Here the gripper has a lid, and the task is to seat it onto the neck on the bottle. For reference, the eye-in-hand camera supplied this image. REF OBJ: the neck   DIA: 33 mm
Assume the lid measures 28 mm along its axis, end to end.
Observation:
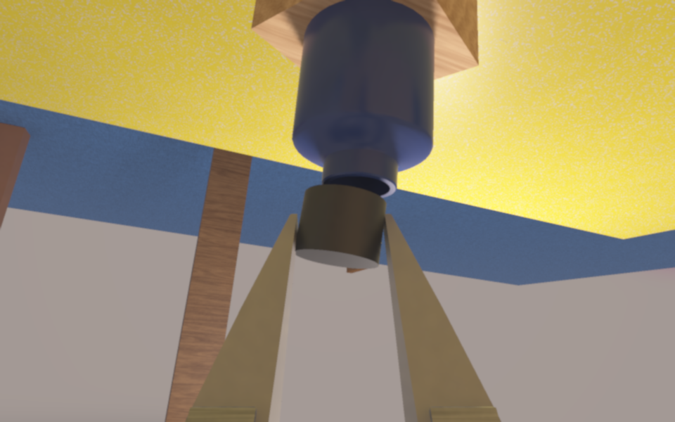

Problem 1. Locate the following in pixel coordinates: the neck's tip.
(359, 187)
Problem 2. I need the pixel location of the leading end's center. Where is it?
(345, 199)
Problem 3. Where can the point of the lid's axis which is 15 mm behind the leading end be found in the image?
(340, 231)
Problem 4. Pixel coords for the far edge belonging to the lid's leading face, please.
(345, 210)
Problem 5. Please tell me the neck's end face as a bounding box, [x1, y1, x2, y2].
[322, 173, 395, 199]
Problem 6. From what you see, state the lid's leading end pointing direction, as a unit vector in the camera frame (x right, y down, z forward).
[0.15, -0.95, 0.27]
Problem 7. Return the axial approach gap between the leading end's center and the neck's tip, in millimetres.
4.0
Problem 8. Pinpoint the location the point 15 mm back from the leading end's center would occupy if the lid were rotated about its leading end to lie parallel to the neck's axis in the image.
(343, 231)
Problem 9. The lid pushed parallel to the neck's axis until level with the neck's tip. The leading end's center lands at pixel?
(346, 190)
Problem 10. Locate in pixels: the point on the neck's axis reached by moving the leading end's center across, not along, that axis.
(358, 196)
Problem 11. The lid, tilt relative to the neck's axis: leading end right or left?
right
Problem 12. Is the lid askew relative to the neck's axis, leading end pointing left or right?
right
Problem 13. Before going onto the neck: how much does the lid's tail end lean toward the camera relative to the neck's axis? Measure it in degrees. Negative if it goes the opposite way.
-1
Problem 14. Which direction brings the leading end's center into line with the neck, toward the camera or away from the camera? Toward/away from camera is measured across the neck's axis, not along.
toward
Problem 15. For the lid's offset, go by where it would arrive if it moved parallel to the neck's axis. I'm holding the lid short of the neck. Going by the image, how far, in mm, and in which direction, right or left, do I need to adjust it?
5.6 mm, right
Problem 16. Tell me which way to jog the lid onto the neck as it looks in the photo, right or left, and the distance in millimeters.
Right, 5.6 millimeters
